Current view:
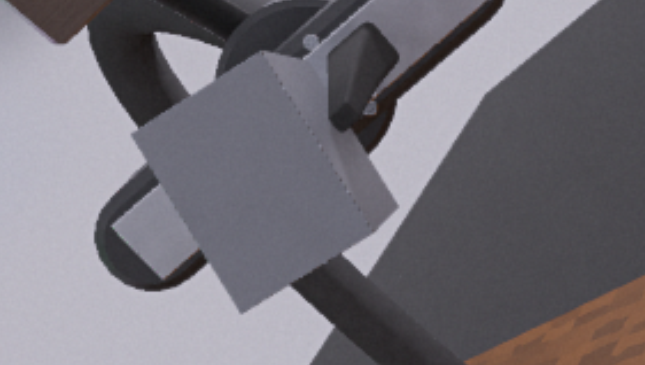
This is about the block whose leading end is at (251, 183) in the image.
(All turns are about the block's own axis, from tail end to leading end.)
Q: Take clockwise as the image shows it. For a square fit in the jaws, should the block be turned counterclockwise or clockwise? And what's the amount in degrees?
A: 9° counterclockwise
